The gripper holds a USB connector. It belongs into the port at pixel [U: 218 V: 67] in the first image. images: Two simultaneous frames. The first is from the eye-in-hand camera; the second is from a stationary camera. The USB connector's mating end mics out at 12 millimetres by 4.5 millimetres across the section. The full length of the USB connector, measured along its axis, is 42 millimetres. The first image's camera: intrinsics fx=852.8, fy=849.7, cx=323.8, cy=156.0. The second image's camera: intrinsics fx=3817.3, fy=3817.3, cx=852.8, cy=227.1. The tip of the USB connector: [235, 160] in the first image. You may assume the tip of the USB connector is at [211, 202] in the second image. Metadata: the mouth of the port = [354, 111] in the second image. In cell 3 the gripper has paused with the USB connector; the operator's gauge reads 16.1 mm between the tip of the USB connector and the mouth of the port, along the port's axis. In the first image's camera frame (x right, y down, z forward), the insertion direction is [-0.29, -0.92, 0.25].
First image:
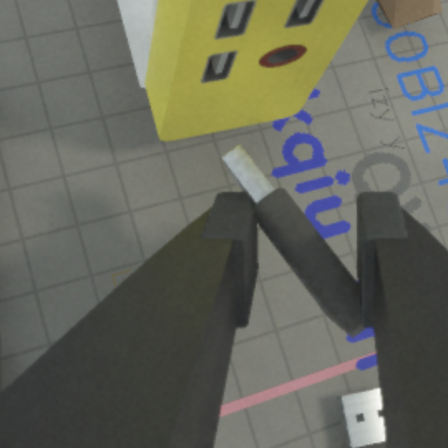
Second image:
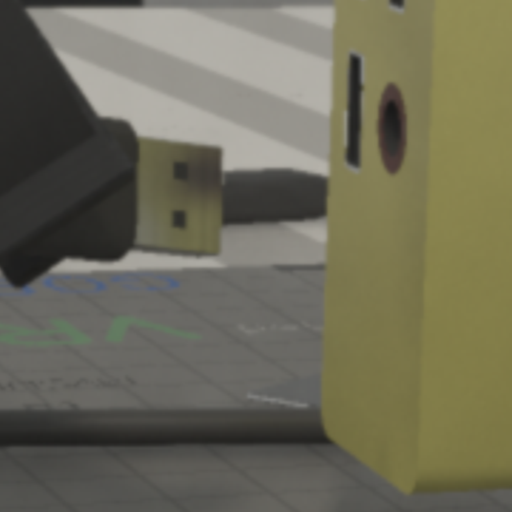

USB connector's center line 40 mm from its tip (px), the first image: [357, 320]
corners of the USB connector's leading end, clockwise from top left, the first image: [221, 156], [240, 143], [248, 162], [230, 175]
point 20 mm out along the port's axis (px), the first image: [246, 162]
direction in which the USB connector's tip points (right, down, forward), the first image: [-0.60, -0.75, 0.28]
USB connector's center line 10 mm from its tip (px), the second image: [134, 193]
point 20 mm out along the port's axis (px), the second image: [177, 112]
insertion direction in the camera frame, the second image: [0.91, -0.02, 0.42]
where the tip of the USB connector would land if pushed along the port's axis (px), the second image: [353, 200]
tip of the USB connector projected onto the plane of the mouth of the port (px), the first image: [213, 87]
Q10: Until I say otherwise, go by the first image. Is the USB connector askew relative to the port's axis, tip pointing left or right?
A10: left
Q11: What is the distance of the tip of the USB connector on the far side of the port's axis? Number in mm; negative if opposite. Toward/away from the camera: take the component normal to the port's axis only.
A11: 9.7
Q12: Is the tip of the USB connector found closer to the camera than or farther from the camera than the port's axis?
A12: farther
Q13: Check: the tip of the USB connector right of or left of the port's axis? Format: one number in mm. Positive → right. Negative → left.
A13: -2.0
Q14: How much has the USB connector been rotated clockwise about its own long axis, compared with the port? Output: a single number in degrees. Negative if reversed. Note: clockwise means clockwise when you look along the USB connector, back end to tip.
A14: -16
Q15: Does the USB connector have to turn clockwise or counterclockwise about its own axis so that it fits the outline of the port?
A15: clockwise
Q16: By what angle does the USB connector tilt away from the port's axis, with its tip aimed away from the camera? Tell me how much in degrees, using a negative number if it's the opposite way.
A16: 5
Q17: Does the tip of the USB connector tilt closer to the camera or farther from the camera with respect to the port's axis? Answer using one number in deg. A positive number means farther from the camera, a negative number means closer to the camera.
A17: 5
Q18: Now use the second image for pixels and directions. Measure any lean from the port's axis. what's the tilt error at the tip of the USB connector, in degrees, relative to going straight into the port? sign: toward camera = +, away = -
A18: -19°
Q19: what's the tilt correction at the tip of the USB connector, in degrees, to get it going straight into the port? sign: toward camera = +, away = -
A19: +19°
